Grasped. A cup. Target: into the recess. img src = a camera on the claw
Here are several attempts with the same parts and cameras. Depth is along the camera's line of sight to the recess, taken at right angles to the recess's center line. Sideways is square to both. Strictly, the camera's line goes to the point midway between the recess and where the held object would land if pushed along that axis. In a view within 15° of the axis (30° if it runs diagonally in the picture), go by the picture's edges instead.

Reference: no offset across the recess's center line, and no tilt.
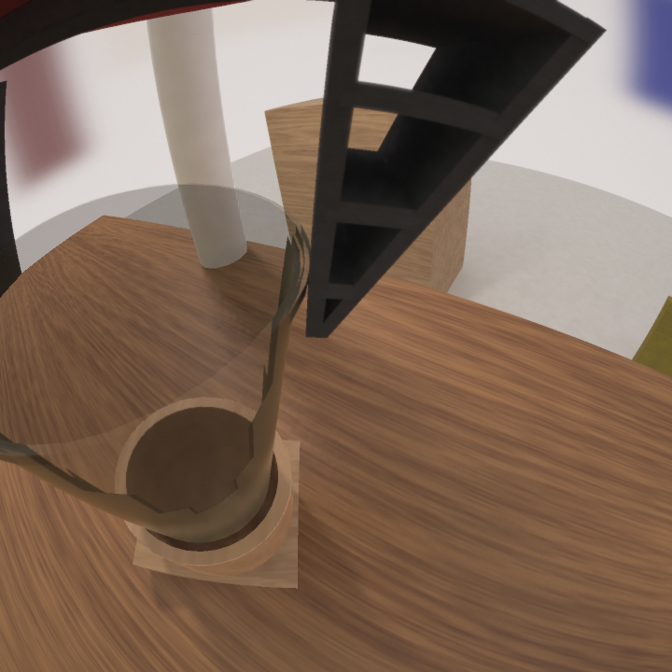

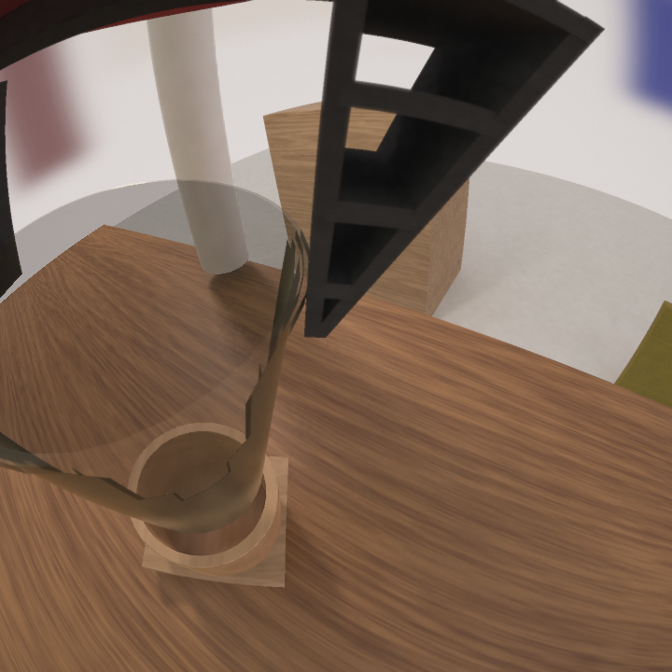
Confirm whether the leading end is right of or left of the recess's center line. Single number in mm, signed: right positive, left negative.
+4
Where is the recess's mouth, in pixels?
(198, 489)

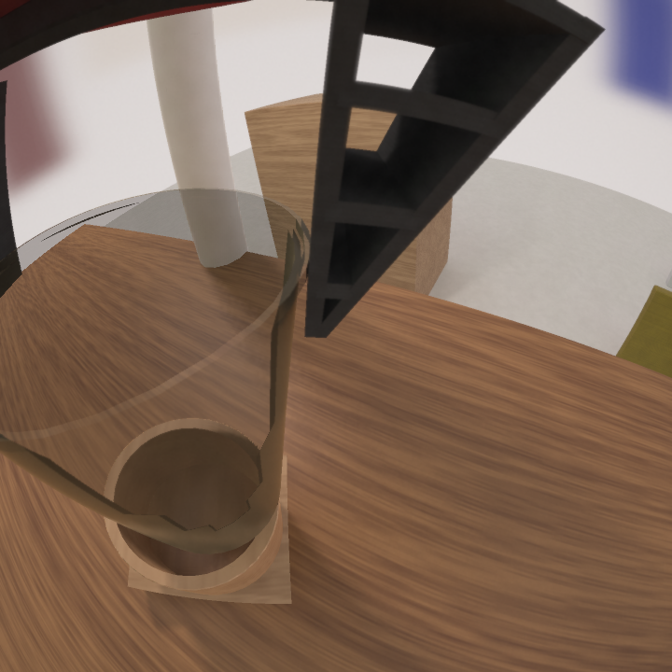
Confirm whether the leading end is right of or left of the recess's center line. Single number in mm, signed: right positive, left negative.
+8
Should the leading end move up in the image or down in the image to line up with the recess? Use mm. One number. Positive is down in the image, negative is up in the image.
+6
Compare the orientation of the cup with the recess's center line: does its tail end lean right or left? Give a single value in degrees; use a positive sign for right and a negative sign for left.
-3
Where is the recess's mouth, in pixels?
(184, 496)

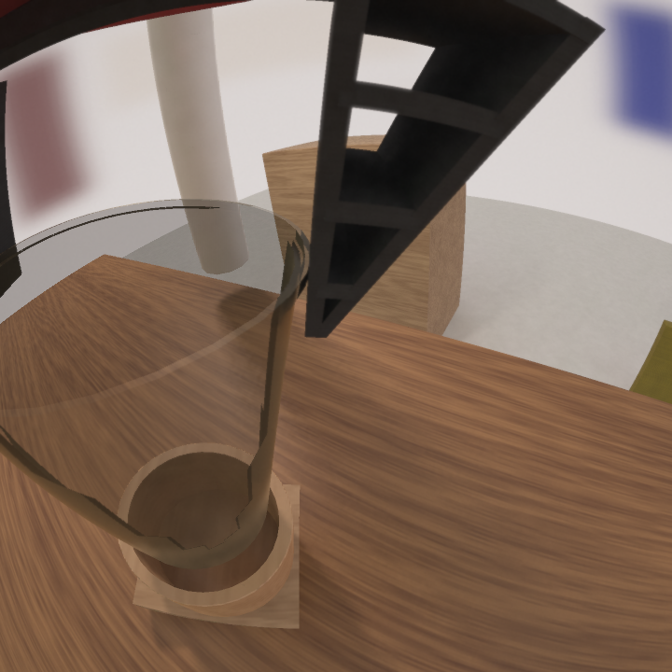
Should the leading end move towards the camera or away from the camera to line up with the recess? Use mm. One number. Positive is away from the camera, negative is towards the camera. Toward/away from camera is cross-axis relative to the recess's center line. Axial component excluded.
-3
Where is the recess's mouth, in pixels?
(200, 516)

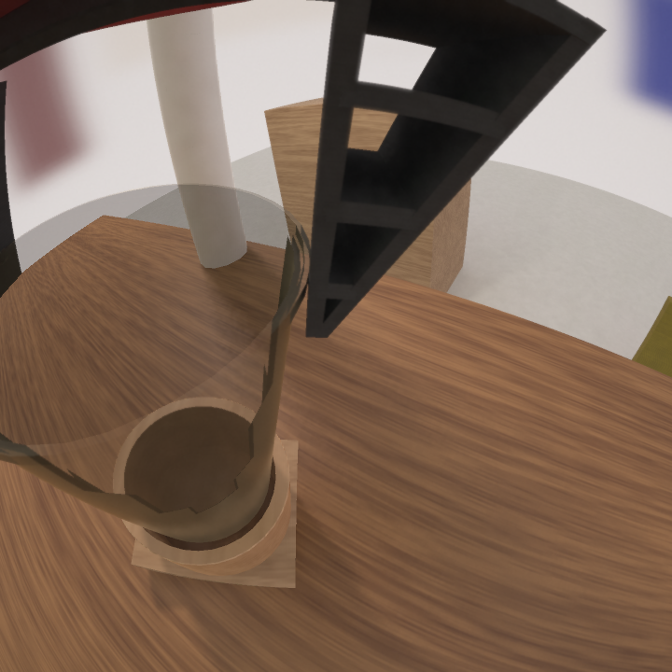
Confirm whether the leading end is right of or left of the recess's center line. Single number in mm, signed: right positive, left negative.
+1
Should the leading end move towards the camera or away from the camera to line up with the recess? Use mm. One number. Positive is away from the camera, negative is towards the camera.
+1
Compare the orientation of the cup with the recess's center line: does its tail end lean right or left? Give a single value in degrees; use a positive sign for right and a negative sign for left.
0
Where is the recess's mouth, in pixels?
(196, 472)

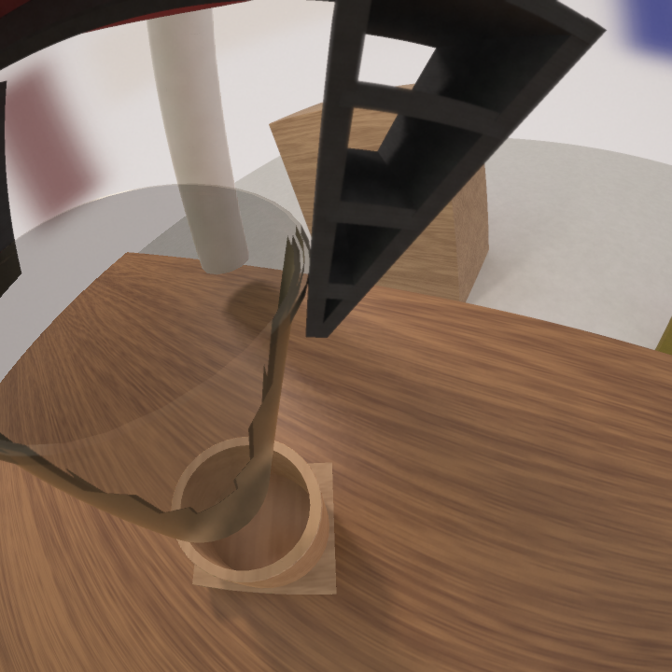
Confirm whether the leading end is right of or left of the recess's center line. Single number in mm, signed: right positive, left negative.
-8
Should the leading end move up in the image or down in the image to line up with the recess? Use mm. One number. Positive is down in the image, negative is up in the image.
+2
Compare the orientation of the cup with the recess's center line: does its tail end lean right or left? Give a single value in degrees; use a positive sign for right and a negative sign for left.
+9
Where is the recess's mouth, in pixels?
(241, 504)

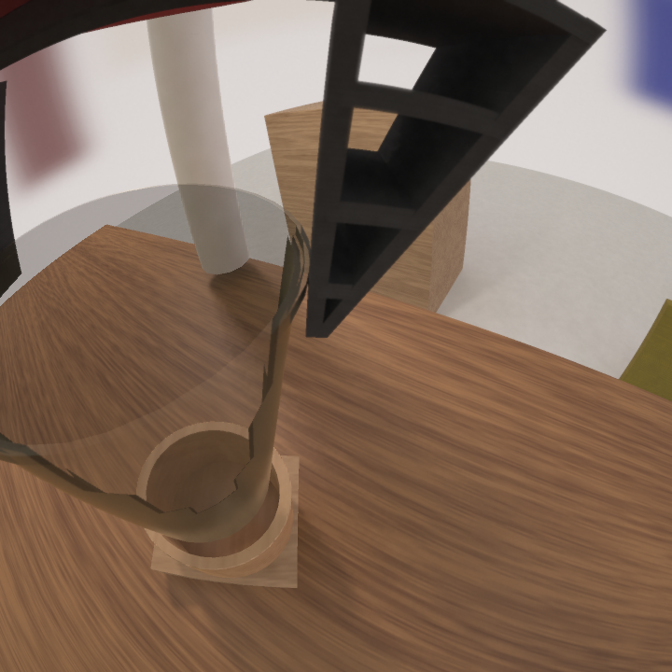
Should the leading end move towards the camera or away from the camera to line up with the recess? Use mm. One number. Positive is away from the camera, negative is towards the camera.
+1
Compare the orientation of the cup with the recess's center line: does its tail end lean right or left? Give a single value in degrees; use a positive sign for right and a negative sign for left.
0
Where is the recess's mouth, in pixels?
(210, 489)

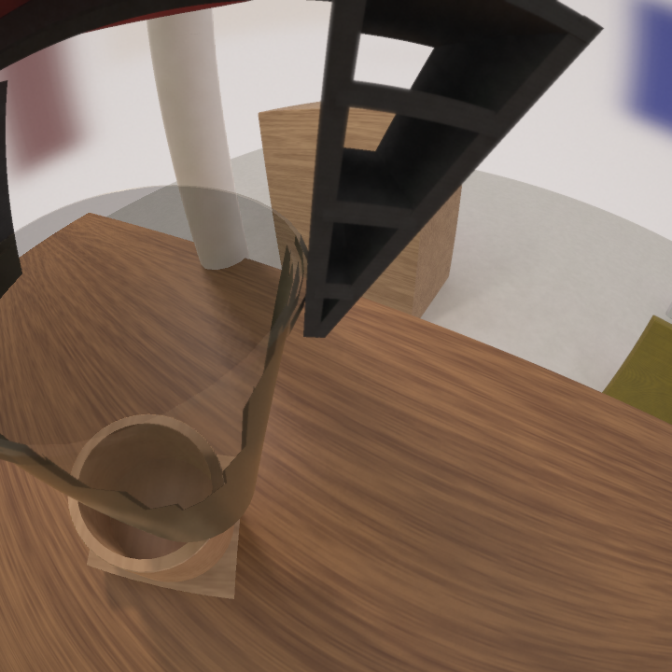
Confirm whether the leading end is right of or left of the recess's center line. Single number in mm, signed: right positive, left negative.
+20
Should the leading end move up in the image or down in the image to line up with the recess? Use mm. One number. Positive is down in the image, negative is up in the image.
+6
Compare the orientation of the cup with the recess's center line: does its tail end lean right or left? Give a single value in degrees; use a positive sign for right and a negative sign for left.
0
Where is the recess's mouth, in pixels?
(140, 486)
